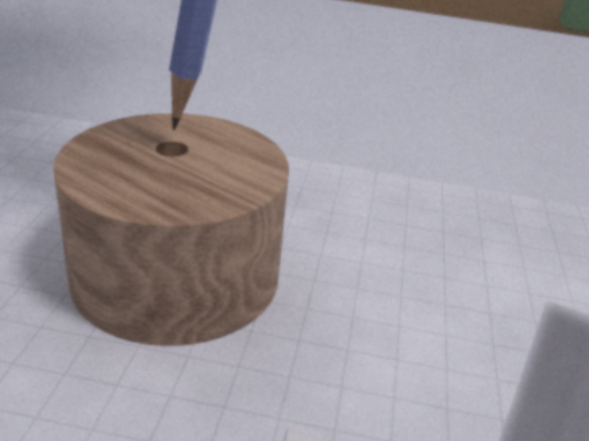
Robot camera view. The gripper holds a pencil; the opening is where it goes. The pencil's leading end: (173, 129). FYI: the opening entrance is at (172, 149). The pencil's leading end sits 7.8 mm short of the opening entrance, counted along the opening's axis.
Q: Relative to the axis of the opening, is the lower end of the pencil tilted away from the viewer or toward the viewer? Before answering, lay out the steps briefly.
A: If it were straight, the pencil would be seen about 64° from end-on
It's seen about 56° from end-on
Its upper end leans 64 - 56 = 8° toward the viewer, so its lower end points away from the viewer
So: away
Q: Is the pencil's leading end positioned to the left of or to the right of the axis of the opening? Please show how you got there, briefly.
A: Lower end at (173, 129), opening at (172, 149)
Gap along the axis ≈ 7.8 mm
Pushed straight in, it lands at (174, 149)
Its miss has a component of 2.0 px to the right
Scale that way ≈ 3.02 px/mm
Offset = 2.0 / 3.02 = 0.7 mm
So: right
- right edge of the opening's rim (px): (188, 149)
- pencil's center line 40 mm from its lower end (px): (195, 18)
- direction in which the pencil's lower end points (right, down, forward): [-0.29, 0.74, 0.61]
